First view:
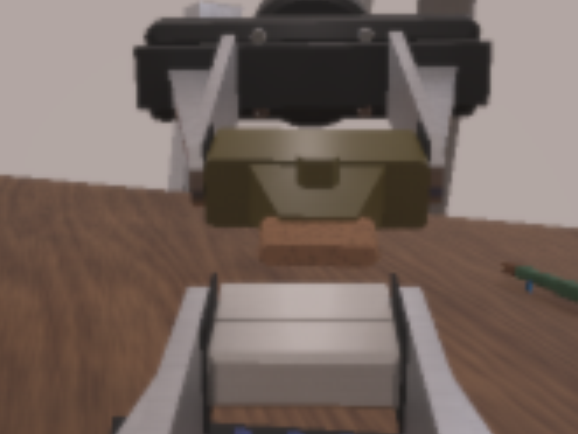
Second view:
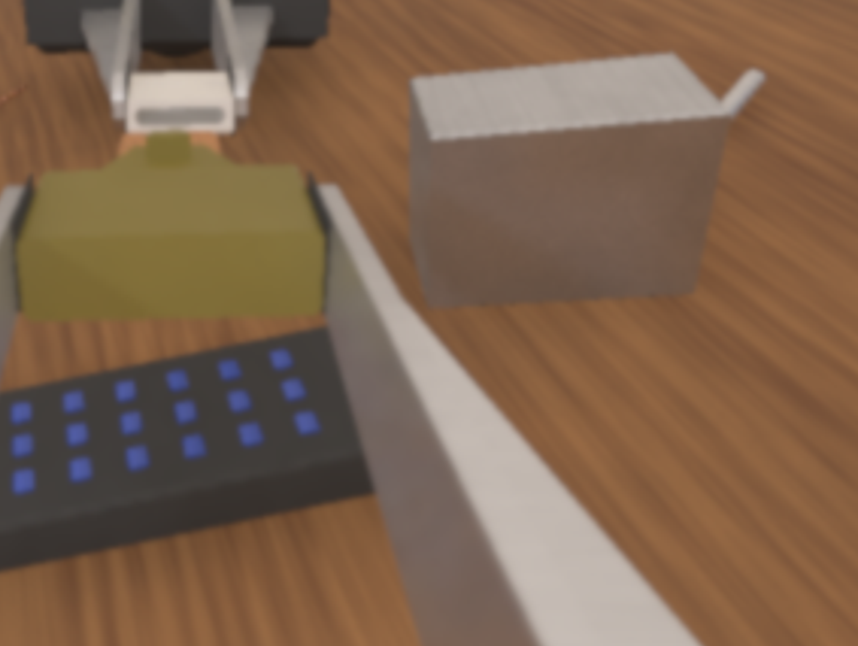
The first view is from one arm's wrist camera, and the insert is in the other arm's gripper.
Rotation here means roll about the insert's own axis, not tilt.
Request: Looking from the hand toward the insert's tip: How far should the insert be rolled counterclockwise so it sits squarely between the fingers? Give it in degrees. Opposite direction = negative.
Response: -1.4
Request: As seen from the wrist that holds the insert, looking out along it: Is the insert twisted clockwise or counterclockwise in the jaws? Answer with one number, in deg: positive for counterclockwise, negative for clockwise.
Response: 1.4
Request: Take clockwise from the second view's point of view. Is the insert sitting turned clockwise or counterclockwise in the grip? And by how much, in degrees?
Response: counterclockwise, 1.4 degrees
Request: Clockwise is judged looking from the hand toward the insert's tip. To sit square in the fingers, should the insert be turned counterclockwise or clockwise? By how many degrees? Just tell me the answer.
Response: clockwise, 1.4 degrees
